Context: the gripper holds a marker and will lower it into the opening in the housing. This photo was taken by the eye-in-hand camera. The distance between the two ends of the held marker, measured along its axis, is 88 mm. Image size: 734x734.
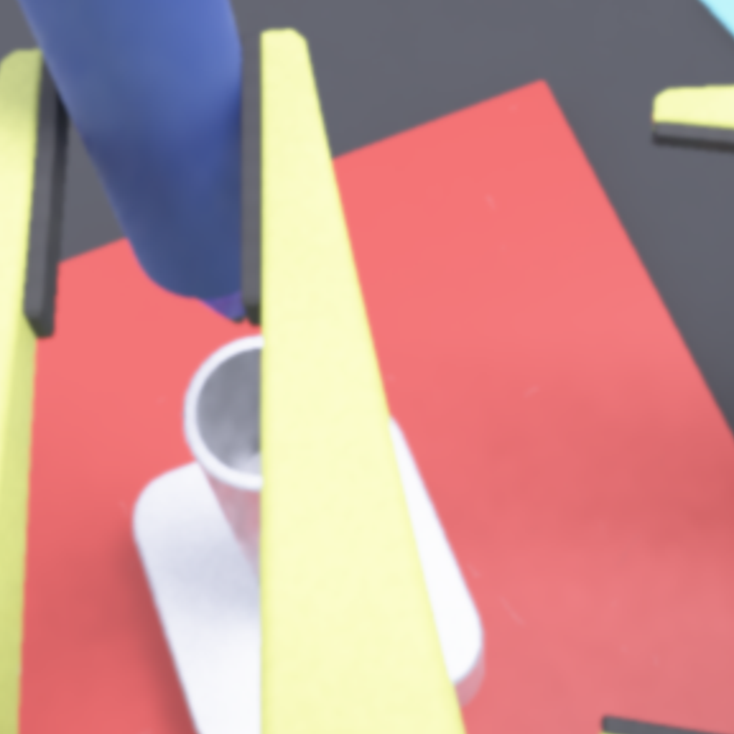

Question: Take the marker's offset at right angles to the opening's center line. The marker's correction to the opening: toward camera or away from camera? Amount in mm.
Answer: Toward camera, 3 mm.
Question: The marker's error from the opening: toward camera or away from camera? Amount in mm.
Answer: Away from camera, 3 mm.
